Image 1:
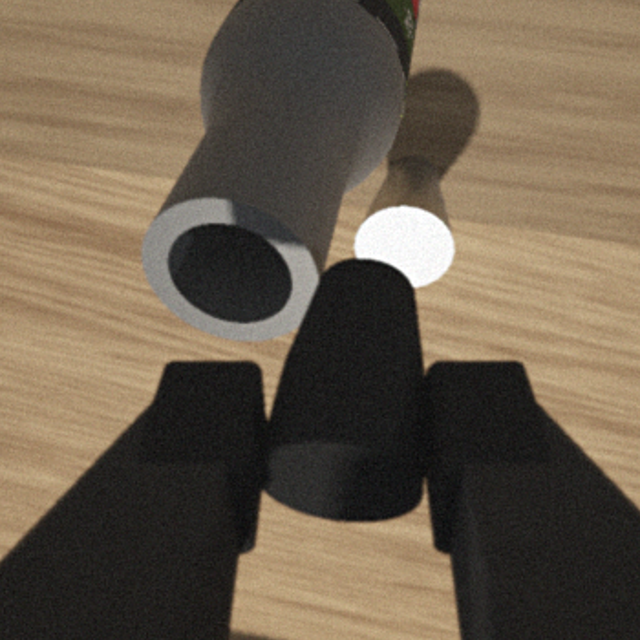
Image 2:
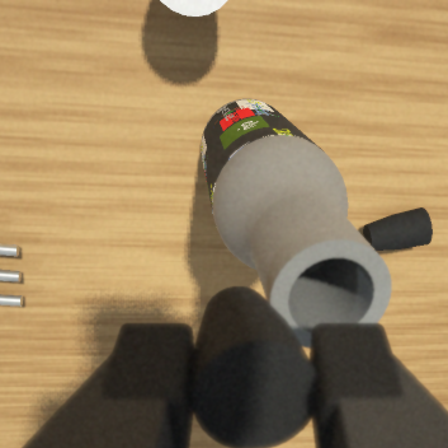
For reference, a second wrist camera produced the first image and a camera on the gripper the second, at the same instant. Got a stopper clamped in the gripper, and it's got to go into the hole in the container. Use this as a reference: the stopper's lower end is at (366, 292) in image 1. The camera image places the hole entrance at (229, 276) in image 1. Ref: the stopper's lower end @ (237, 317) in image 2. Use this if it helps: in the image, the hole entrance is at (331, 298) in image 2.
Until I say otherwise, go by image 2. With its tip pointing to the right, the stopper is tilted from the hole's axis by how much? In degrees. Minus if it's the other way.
-2
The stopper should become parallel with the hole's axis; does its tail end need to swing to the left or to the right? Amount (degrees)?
Left, 2°
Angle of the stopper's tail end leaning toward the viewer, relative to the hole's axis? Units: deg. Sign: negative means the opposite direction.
+7
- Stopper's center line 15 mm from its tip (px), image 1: (351, 392)
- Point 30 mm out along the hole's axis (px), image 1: (152, 466)
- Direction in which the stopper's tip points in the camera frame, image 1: [0.13, -0.77, 0.62]
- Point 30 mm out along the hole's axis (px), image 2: (391, 404)
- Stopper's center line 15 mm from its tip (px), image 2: (247, 357)
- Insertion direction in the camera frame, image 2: [-0.13, -0.49, 0.86]
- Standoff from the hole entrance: 2.4 mm
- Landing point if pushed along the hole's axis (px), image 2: (235, 310)
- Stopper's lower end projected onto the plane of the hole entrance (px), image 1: (368, 280)
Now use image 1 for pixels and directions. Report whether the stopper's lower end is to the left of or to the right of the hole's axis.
Right
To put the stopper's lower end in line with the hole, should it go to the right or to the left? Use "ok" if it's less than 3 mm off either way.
Left
